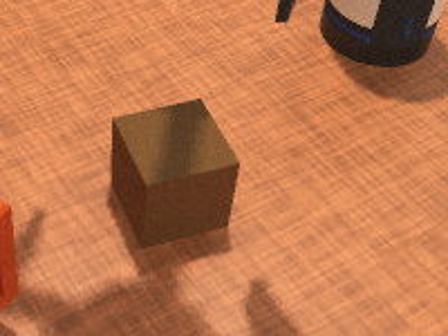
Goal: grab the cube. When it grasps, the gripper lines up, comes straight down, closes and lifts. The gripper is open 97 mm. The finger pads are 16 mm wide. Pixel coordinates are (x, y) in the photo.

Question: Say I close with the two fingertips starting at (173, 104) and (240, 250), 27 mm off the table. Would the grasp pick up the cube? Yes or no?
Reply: Yes
